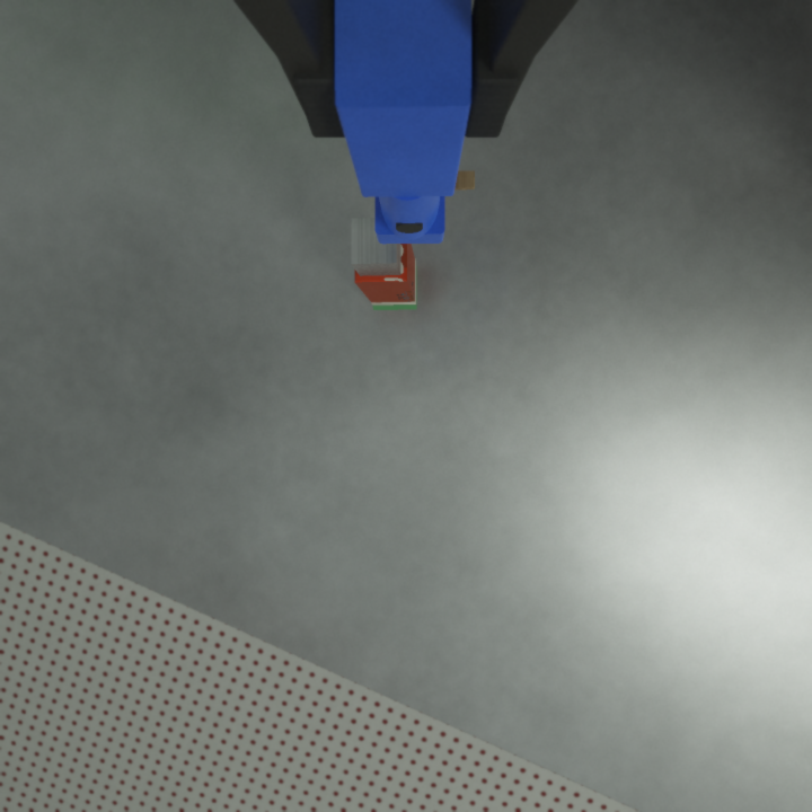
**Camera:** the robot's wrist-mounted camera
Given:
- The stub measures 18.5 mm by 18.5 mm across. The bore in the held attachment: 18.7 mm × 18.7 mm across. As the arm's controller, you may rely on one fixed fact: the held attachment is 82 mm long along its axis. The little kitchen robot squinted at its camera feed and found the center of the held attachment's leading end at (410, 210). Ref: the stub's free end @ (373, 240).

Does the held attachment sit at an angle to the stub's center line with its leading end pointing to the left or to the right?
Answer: left
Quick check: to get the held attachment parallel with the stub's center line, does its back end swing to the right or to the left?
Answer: left
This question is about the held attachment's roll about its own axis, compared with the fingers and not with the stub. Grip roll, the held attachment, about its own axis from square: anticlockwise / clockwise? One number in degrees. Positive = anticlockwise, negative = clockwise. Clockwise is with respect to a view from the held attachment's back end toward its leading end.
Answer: 0
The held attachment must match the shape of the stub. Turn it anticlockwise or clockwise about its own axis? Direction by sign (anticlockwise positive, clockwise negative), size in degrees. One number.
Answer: 0
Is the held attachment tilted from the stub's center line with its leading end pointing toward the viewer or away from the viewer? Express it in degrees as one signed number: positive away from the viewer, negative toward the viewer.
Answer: 2
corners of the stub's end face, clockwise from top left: (351, 218), (396, 216), (396, 262), (351, 264)
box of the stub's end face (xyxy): [351, 216, 396, 264]
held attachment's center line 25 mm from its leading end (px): (409, 179)
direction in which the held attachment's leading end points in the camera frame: [0.03, -0.04, 1.00]
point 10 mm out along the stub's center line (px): (369, 232)
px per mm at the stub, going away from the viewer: 2.5
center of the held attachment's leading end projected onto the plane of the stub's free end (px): (415, 234)
